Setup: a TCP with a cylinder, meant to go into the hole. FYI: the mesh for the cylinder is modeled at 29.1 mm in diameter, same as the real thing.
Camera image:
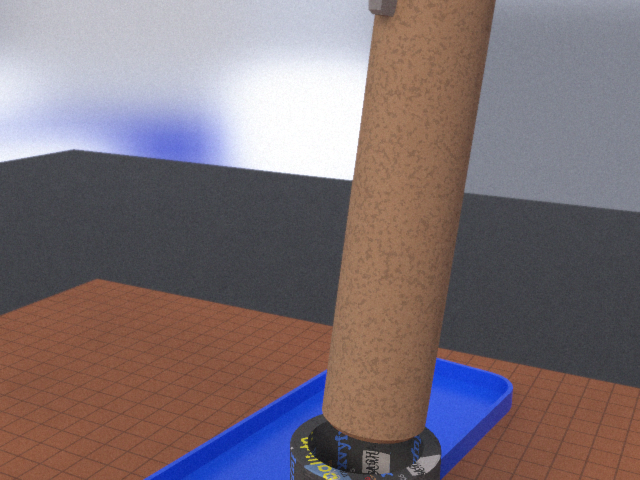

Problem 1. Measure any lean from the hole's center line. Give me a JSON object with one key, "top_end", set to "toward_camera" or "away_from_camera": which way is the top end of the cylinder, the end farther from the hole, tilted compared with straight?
{"top_end": "away_from_camera"}
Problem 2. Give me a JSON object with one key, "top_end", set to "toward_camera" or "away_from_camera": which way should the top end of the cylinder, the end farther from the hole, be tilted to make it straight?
{"top_end": "toward_camera"}
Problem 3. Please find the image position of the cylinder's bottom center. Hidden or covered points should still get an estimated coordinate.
[372, 422]
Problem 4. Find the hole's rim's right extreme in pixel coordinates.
[423, 446]
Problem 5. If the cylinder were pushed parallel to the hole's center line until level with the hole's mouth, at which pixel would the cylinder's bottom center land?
[371, 462]
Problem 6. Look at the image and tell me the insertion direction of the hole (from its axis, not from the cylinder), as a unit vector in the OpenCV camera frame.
[-0.02, 0.97, 0.26]
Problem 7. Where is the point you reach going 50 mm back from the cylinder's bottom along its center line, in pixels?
[398, 249]
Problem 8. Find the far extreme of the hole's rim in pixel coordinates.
[366, 415]
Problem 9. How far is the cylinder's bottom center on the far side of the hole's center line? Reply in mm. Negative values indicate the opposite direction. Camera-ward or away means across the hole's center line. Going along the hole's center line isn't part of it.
-10.9
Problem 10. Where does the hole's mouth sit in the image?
[365, 442]
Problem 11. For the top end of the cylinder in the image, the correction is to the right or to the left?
left
